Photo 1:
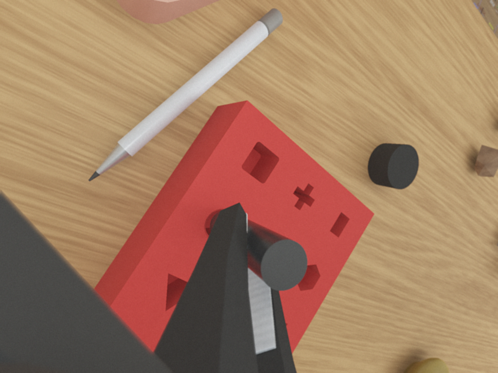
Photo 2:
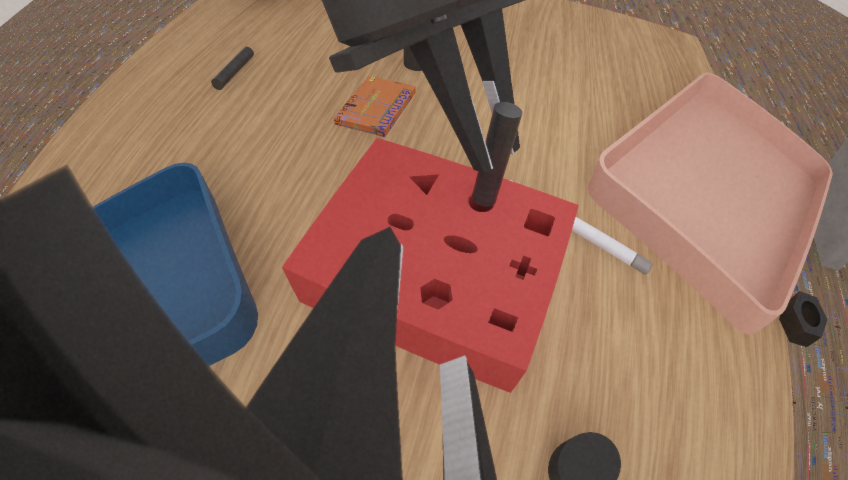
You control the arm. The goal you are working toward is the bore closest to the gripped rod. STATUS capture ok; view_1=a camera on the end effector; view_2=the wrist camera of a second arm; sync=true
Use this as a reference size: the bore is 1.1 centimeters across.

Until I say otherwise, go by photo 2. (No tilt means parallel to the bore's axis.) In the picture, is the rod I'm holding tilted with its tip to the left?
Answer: Yes
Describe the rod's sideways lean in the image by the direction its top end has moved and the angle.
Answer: Right, 4°
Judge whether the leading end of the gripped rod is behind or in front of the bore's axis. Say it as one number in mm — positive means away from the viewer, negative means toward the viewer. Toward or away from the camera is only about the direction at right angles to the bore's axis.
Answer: -0.1
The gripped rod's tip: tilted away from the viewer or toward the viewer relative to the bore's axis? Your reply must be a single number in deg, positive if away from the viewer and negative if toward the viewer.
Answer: -7
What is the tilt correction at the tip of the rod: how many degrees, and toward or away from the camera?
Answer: 7° away from the camera
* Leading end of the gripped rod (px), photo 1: [225, 225]
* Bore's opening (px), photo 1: [220, 225]
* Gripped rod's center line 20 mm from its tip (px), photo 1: [244, 238]
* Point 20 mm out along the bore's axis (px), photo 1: [244, 245]
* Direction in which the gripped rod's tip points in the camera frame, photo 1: [-0.35, -0.06, 0.94]
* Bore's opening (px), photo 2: [481, 201]
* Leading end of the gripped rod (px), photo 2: [484, 197]
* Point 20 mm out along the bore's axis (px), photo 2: [486, 169]
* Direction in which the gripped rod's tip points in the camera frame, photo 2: [-0.11, 0.65, 0.75]
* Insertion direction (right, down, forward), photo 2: [-0.01, 0.57, 0.82]
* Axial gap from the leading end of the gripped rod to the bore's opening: 3.0 mm
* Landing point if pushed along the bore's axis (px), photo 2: [483, 201]
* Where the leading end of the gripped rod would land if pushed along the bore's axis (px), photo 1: [222, 223]
